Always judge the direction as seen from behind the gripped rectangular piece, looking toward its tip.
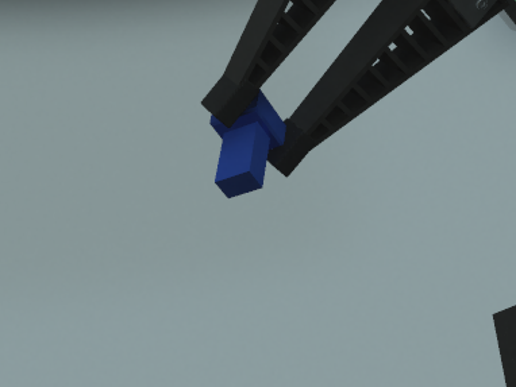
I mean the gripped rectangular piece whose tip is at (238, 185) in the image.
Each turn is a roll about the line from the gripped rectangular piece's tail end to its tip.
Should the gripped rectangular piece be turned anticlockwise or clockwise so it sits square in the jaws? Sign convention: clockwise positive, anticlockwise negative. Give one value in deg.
+13.4
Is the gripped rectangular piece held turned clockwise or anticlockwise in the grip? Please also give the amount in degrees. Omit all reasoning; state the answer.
Anticlockwise, 13.4°
